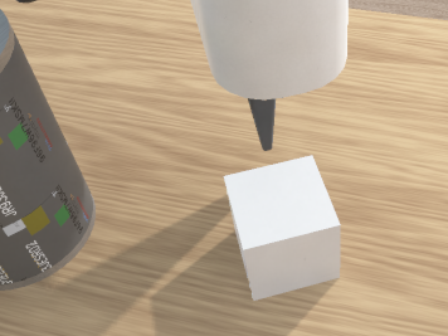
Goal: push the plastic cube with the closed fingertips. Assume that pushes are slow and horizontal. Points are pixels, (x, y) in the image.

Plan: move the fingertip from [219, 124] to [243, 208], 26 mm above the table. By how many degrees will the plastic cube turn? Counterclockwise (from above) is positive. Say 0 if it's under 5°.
19
